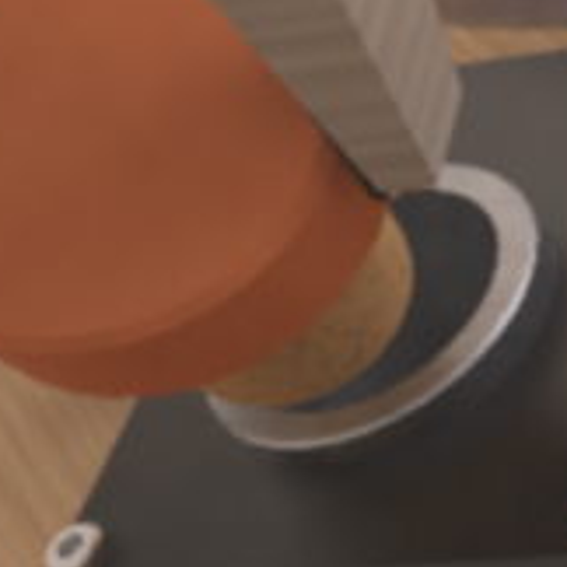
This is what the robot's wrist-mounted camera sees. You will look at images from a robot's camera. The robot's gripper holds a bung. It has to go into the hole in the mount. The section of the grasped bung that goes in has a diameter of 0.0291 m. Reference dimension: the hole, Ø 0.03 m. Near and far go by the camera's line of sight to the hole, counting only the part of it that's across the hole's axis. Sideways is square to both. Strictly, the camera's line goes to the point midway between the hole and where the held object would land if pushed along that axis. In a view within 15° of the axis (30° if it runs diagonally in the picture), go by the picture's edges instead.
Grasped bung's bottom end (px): (287, 292)
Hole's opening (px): (366, 296)

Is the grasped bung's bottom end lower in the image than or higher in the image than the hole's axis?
Lower

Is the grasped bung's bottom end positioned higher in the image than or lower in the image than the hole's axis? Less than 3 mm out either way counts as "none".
Lower

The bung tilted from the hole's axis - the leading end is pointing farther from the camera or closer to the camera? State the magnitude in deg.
Farther, 17°

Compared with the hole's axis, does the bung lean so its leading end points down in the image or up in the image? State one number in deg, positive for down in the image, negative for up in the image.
-2

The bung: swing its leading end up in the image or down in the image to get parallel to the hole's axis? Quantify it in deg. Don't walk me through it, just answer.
Down, 2°

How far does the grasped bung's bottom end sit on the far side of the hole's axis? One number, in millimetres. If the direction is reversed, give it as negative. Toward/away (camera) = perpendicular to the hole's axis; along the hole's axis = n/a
2.4
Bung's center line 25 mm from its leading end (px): (122, 151)
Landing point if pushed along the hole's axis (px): (315, 319)
